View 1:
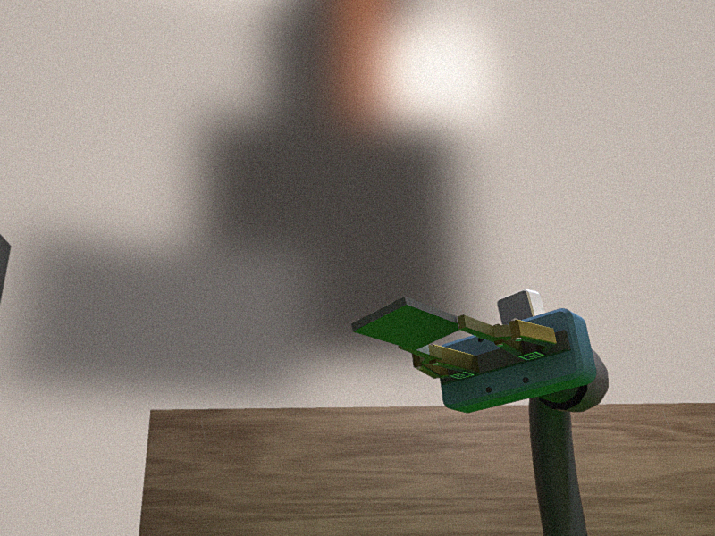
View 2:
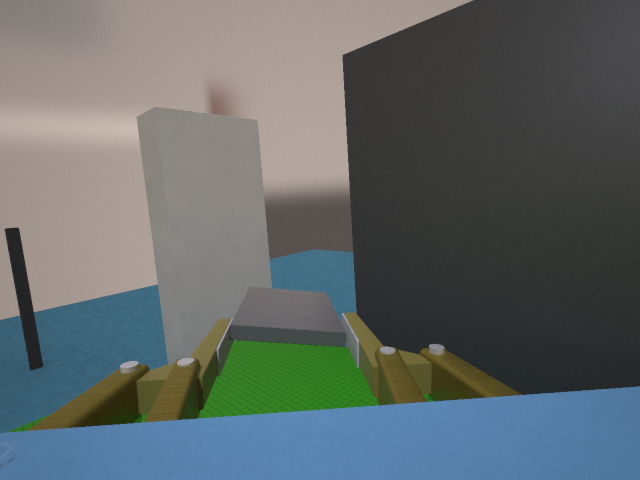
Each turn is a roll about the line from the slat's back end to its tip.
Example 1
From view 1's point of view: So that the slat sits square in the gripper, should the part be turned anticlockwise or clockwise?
Clockwise

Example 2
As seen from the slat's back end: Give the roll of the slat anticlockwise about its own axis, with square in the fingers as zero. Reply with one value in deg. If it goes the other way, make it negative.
-7.0

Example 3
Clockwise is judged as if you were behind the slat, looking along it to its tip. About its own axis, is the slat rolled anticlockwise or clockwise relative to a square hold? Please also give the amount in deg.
Clockwise, 7.0°
